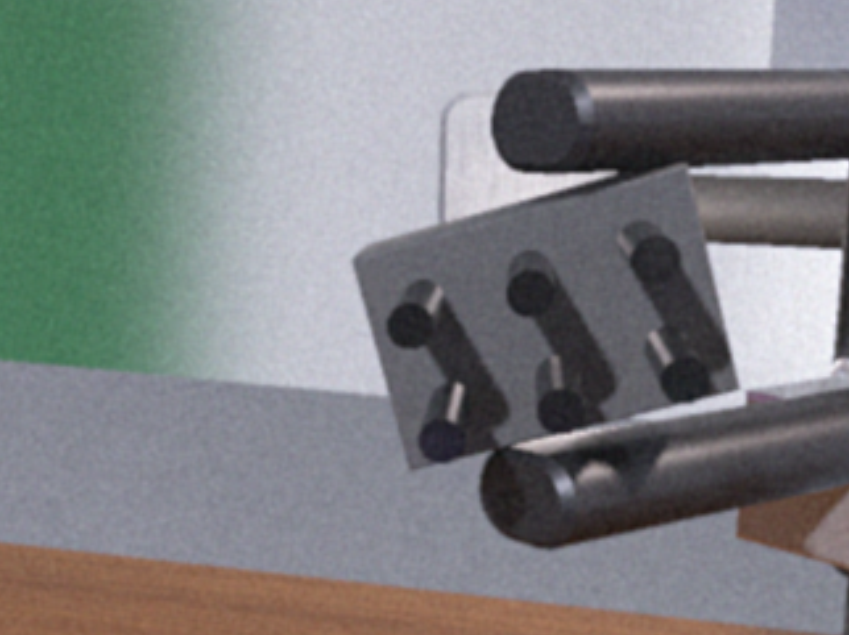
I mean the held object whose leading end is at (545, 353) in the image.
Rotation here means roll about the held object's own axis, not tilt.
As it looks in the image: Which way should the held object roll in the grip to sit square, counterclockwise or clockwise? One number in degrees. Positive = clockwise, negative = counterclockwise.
16
